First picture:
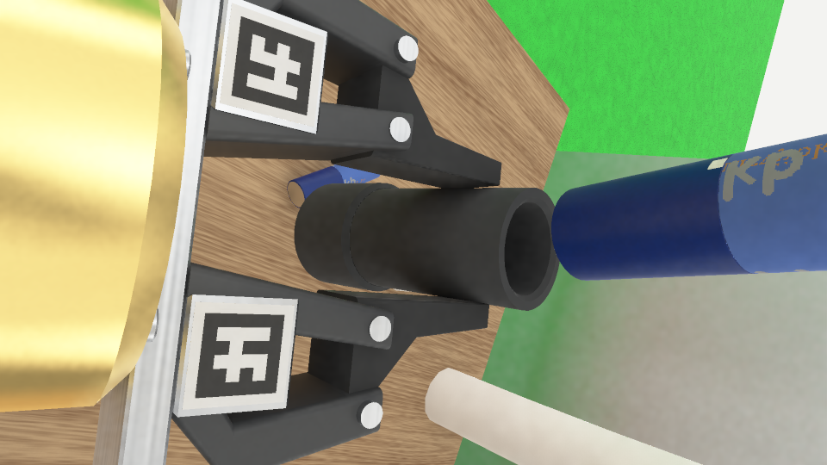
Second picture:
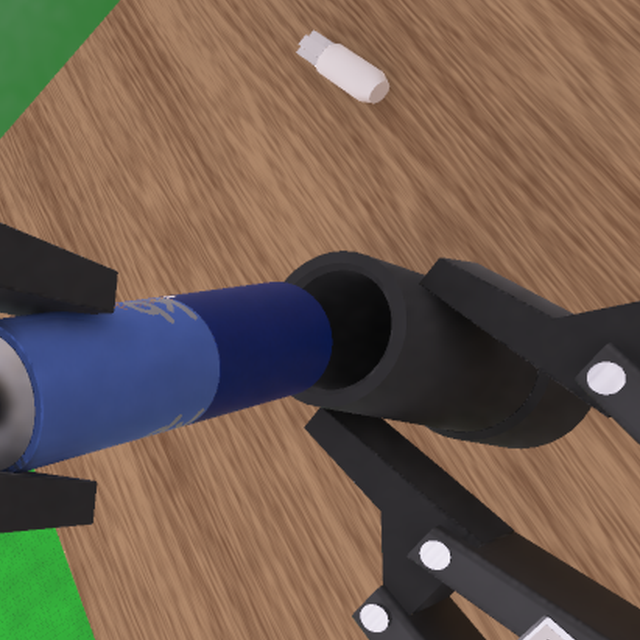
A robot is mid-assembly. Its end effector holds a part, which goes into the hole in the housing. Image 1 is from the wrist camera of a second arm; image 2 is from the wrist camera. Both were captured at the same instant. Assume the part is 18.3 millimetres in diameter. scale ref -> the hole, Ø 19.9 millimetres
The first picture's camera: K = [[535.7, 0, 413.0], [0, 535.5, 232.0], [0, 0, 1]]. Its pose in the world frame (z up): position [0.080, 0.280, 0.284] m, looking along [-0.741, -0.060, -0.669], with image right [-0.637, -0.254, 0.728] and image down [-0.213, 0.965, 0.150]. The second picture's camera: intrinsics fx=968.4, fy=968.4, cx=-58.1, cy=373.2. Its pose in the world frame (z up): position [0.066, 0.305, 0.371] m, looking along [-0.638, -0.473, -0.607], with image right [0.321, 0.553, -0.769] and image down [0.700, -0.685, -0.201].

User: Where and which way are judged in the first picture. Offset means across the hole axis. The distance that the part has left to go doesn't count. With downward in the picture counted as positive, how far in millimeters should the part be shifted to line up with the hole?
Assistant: +4 mm
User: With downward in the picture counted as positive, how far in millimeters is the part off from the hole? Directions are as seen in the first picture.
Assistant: -4 mm
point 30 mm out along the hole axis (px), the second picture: (209, 297)
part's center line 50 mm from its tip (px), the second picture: (69, 382)
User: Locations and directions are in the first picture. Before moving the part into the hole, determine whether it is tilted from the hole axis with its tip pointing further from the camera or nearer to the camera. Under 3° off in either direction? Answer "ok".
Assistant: further
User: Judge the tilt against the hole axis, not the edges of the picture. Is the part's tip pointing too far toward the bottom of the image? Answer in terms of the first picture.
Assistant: Yes
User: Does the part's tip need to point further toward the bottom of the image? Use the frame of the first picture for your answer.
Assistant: No
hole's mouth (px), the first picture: (532, 249)
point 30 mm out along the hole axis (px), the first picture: (687, 261)
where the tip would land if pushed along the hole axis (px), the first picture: (533, 231)
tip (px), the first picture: (581, 234)
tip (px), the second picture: (278, 339)
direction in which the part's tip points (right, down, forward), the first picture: [-0.57, 0.11, 0.82]
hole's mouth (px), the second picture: (330, 328)
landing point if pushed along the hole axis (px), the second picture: (317, 348)
